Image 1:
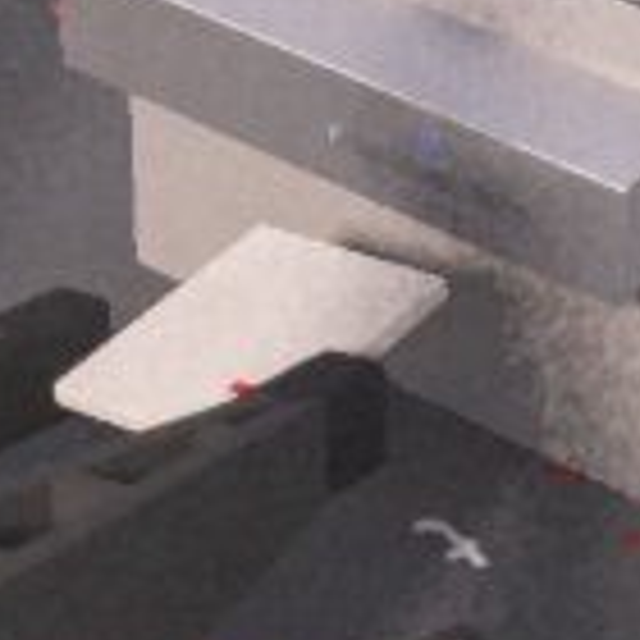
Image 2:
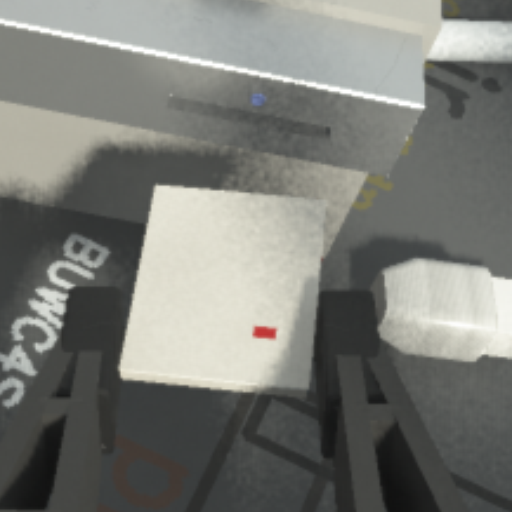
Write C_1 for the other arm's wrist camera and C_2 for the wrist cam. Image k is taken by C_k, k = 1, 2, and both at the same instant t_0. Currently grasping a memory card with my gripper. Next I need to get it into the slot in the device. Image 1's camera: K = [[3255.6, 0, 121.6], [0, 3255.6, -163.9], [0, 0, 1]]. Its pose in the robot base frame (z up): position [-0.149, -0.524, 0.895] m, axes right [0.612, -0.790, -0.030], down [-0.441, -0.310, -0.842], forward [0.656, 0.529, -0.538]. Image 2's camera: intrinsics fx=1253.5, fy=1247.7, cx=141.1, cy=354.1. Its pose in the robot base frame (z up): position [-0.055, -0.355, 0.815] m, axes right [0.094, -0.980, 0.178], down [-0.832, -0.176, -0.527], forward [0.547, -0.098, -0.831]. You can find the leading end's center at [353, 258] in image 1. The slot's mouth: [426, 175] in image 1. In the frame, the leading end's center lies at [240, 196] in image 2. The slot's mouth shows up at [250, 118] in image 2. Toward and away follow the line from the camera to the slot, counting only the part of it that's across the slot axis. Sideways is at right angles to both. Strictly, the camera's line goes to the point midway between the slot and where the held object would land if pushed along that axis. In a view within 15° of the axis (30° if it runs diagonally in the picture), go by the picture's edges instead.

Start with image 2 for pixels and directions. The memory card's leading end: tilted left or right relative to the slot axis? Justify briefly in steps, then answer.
Leading end at [240, 196]
30 mm back along its center line: [214, 371]
If it were straight, that would be at [228, 375]
The difference has a component of 13.7 px left
At about 7.87 px/mm, that's 13.7 / 7.87 = 1.7 mm
Its back end leans asin(1.7 / 30) = 3° that way, so its leading end points right
Answer: Right

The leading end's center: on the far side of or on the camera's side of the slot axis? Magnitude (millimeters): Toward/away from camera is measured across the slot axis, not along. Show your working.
Image 2: leading end at [240, 196], slot at [250, 118]
Image 1: leading end at [353, 258], slot at [426, 175]
Let g be the gap along the axis, d the offset away from image 2's camera, and s the offset to the right in image 2
s ≈ -0.7 mm
In image 2 it looks 10.9 mm out along the axis: 0.72 g + 0.7 d = 10.9
In image 1 it looks 1.1 mm across the axis (down is positive): 0.71 d + 0.7 s = 1.1
Solving: g = 13.0 mm, d = 2.2 mm
Answer: Far side, 2.2 mm

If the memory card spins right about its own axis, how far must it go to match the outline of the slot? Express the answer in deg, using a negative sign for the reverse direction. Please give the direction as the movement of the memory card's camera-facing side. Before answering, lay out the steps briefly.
Across its leading end, its midline runs from [155, 188] to [326, 203]
Matched to the slot, that would run from [157, 176] to [322, 216]
So it's rolled about 13° left
Answer: 13
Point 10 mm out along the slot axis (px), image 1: [371, 225]
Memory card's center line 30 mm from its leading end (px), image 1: [158, 416]
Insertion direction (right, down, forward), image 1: [0.61, -0.44, 0.66]
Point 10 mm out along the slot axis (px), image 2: [247, 169]
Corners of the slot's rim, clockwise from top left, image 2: [169, 95], [335, 128], [329, 140], [166, 107]
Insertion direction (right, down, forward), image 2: [0.09, -0.83, 0.55]
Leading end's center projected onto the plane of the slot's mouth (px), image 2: [244, 129]
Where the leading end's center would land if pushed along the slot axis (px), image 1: [423, 192]
